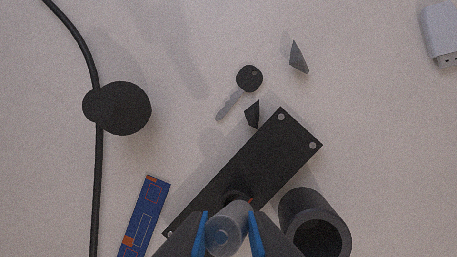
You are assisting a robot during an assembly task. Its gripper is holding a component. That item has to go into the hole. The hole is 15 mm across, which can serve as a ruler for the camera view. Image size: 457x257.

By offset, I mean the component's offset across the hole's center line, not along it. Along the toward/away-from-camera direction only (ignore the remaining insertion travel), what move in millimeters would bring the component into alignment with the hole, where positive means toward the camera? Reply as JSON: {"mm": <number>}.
{"mm": -10.2}
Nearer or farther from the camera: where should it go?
farther
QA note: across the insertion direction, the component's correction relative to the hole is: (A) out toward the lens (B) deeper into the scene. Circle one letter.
B
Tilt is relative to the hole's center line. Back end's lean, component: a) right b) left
b
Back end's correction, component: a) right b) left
a
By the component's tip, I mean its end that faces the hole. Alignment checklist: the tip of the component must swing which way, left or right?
left
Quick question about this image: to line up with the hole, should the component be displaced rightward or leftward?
It should be displaced leftward.
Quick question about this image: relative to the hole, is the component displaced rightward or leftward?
It's displaced rightward.
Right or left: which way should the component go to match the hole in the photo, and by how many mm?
Left, 5.7 mm
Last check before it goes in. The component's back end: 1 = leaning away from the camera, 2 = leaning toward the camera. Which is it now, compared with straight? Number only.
2
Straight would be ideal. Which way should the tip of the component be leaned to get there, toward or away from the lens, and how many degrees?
Toward the lens, 5°
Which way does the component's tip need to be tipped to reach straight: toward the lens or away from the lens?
Toward the lens, by 5°.
